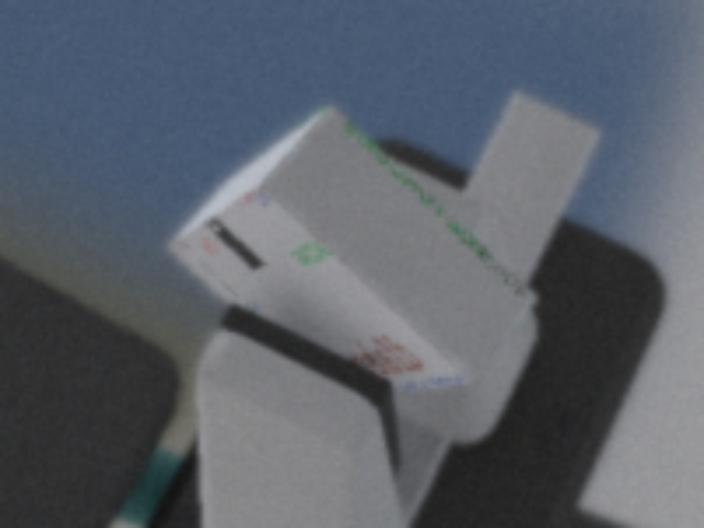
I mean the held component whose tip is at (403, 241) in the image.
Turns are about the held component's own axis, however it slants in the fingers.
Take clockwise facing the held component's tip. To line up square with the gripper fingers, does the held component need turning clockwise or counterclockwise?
counterclockwise

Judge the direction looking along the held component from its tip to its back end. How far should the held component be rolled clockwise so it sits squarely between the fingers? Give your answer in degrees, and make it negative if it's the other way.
-12
